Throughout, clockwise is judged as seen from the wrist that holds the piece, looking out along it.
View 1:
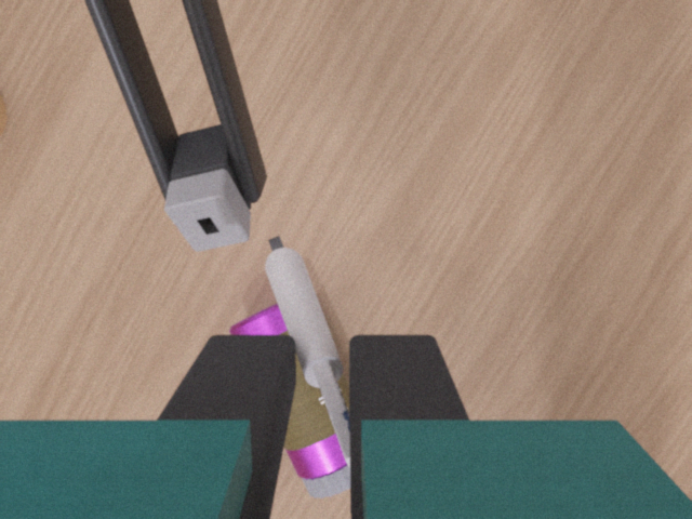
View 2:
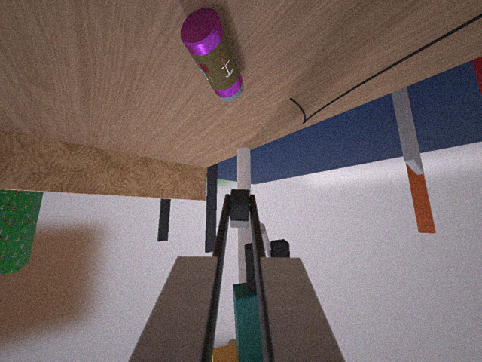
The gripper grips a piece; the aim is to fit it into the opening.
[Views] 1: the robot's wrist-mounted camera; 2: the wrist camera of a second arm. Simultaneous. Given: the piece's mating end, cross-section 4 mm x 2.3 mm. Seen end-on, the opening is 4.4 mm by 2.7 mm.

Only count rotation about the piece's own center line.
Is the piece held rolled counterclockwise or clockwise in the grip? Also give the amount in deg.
Counterclockwise, 11.3°
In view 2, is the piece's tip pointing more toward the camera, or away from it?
Toward
